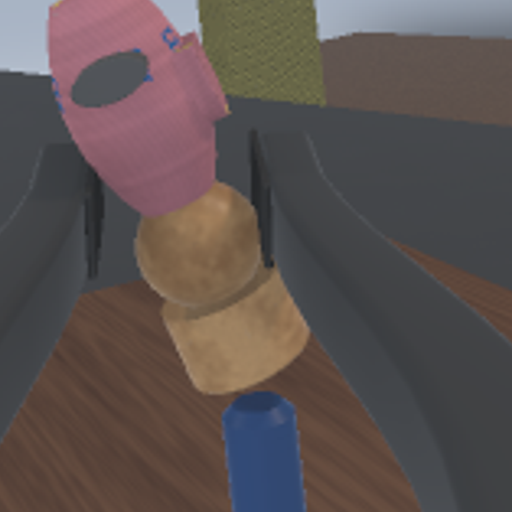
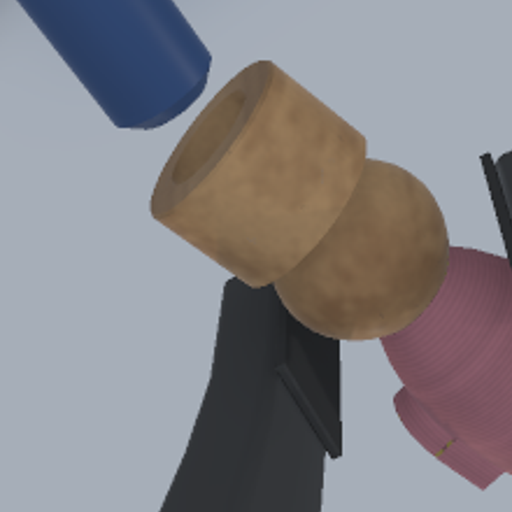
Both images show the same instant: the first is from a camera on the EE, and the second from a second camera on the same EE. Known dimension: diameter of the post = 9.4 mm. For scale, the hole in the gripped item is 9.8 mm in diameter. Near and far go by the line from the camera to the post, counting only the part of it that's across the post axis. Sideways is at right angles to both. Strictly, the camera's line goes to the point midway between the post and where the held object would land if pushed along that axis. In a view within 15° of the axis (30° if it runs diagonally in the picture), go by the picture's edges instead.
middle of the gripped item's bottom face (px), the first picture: [252, 357]
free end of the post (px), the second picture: [172, 103]
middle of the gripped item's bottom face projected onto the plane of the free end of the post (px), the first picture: [256, 394]
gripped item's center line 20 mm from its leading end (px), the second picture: [384, 269]
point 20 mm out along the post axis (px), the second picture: [304, 279]
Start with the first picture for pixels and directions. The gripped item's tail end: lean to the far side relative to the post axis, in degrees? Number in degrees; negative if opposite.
-2
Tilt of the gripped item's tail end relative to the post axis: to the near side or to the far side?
near side
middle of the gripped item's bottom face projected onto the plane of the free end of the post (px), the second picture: [174, 90]
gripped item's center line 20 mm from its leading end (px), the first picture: [189, 220]
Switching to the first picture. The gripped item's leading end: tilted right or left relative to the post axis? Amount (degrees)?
17 deg right
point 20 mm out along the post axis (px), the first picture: [239, 248]
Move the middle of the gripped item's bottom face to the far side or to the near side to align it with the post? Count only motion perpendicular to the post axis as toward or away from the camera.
near side
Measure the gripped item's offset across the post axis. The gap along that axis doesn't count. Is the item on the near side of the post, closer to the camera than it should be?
No
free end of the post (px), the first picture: [257, 402]
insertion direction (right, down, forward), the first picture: [0.11, 0.99, 0.08]
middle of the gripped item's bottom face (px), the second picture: [208, 136]
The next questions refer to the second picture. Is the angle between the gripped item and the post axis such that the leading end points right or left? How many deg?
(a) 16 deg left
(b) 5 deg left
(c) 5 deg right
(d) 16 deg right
a
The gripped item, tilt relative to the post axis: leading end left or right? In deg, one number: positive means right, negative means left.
-16
